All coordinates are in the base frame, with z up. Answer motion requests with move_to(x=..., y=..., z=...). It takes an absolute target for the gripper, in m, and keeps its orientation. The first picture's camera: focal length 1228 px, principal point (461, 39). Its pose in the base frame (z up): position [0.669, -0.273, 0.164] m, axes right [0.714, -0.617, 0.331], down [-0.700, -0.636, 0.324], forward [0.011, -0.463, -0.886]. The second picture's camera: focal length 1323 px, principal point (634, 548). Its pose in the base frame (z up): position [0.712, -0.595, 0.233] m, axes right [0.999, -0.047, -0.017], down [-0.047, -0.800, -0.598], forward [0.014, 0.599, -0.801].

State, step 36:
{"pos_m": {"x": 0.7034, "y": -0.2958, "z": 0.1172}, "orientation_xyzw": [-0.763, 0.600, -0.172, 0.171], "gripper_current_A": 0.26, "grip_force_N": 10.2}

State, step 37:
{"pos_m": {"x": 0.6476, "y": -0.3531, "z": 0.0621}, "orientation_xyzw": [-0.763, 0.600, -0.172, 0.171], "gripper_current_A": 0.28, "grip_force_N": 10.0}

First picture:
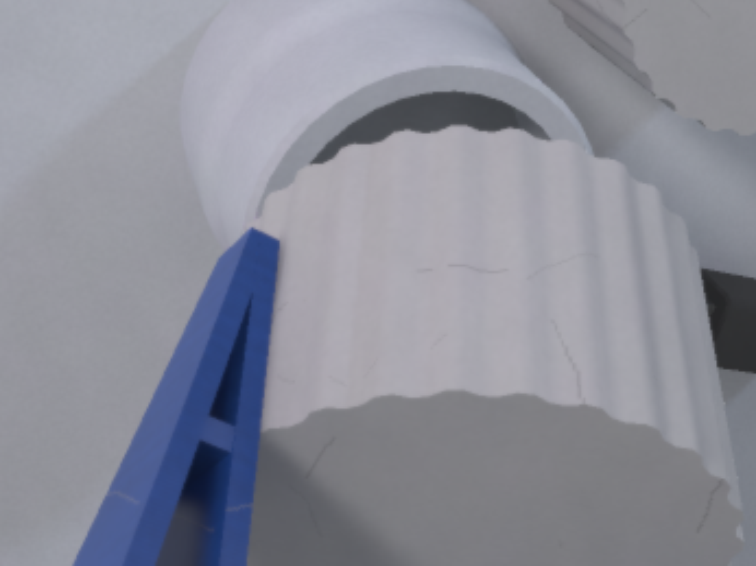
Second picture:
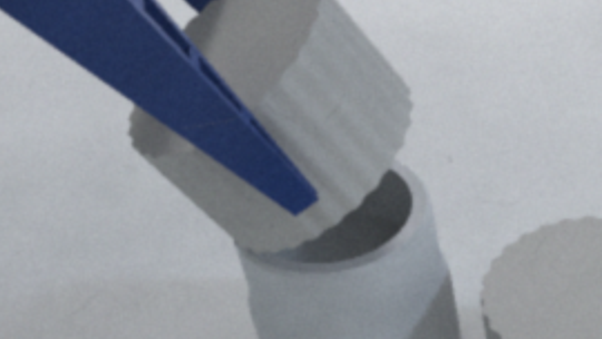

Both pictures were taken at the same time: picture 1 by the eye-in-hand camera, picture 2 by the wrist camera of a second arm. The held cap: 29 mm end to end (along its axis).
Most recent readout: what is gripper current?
0.28 A

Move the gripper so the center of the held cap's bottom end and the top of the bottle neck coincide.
move_to(x=0.6476, y=-0.3533, z=0.0491)

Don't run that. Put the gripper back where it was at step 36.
move_to(x=0.7034, y=-0.2958, z=0.1172)

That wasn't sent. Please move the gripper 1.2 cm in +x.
move_to(x=0.6596, y=-0.3531, z=0.0621)
